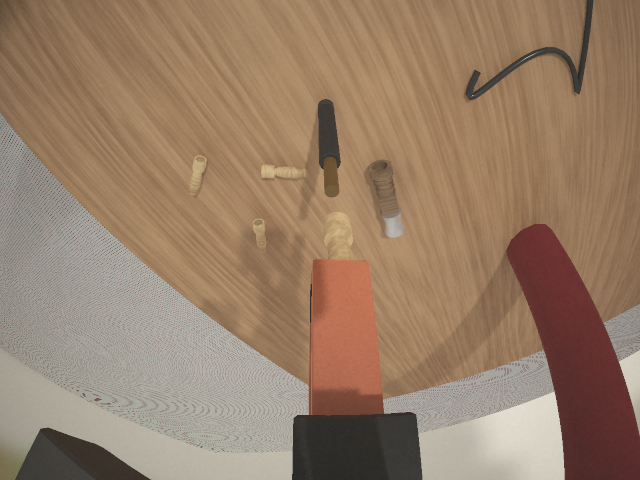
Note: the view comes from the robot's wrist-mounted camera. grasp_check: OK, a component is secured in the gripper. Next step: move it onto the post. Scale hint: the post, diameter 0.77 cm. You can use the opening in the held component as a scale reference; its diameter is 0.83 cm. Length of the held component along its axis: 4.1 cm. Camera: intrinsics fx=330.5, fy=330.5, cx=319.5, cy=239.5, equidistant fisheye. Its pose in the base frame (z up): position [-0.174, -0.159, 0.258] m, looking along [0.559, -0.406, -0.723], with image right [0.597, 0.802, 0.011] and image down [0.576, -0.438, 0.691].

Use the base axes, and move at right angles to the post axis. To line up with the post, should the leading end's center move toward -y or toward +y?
-y

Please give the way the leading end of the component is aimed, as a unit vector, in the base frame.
[-0.01, -0.02, -1.00]

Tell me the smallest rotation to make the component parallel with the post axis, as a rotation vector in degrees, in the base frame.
[1, 0, 0]

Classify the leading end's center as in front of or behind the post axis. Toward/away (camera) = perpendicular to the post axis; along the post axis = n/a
In front

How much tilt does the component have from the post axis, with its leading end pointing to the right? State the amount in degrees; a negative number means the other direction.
-1.0

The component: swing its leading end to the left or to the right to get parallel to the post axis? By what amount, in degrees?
1.0 degrees right

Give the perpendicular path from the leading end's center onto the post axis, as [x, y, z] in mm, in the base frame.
[0.3, -1.7, 0.0]

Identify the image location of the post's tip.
[331, 191]

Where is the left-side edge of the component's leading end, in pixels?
[323, 223]

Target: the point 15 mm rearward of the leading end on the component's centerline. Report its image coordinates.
[339, 246]

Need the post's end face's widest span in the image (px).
15

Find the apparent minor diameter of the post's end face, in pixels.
12

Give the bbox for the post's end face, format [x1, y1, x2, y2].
[324, 185, 339, 197]

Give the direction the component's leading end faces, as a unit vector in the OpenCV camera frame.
[-0.03, -0.69, 0.73]

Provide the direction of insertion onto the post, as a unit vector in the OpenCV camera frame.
[-0.01, -0.69, 0.72]

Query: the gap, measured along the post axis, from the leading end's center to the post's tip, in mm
25.5

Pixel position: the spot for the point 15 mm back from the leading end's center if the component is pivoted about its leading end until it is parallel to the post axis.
[338, 246]

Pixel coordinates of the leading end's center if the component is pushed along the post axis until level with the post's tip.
[334, 189]

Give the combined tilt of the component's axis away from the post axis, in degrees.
1.1
